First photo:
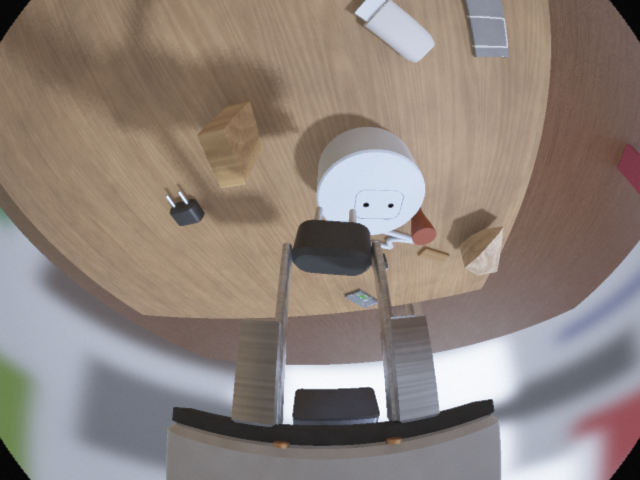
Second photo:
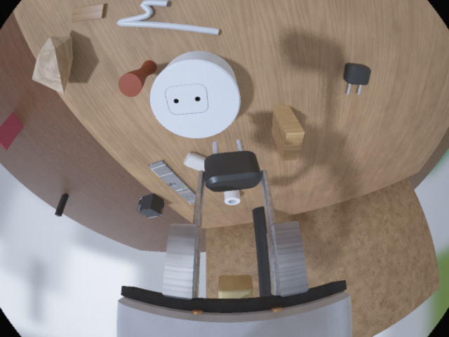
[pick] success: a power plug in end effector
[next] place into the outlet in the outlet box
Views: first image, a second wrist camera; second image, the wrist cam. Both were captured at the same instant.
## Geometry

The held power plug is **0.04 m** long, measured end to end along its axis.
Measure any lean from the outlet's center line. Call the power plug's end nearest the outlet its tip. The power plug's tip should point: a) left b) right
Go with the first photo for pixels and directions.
a

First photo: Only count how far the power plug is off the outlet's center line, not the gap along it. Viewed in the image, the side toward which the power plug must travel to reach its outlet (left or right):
Right

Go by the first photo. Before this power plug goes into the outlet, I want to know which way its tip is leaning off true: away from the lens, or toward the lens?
Away from the lens

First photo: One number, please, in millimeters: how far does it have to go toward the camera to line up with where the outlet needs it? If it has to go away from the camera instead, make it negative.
-29 mm
